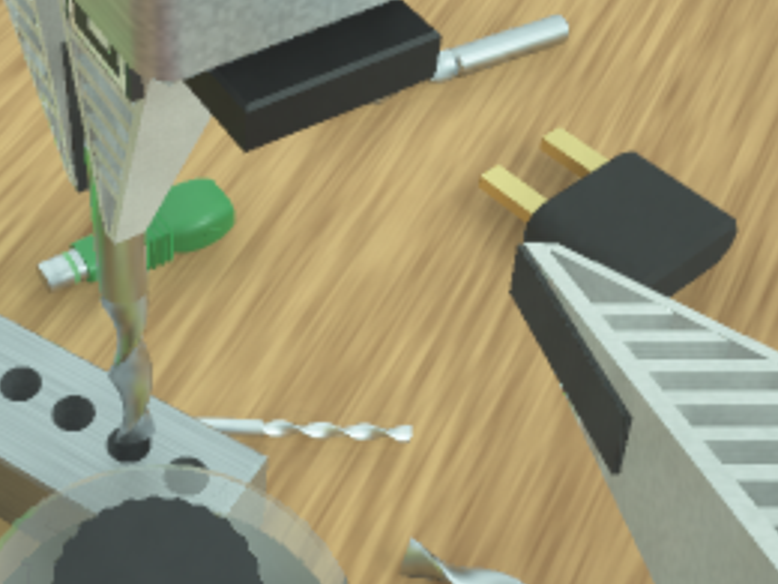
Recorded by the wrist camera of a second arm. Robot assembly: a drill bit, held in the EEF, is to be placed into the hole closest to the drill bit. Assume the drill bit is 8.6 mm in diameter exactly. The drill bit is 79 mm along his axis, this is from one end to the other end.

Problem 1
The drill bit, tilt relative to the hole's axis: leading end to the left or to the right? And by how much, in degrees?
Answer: 0°
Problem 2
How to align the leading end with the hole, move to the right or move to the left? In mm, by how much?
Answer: left, 1 mm
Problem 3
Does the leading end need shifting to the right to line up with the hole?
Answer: no
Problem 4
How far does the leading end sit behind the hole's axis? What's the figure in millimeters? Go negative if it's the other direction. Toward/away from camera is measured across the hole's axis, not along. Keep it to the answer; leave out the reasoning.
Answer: 2
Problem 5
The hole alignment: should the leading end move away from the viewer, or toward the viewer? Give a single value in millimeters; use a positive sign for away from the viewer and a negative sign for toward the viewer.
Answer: -2
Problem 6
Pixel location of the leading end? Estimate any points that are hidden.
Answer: (135, 434)
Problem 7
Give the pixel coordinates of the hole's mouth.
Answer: (128, 444)
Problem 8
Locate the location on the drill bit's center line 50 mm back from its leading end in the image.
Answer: (121, 264)
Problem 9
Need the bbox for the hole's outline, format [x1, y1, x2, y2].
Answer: [106, 425, 151, 463]
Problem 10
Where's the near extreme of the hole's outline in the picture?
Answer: (130, 463)
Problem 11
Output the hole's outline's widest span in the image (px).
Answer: 45 px
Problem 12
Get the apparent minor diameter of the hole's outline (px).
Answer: 38 px
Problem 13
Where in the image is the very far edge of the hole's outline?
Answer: (127, 425)
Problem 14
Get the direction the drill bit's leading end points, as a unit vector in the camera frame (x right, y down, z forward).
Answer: [0.06, 0.67, 0.74]
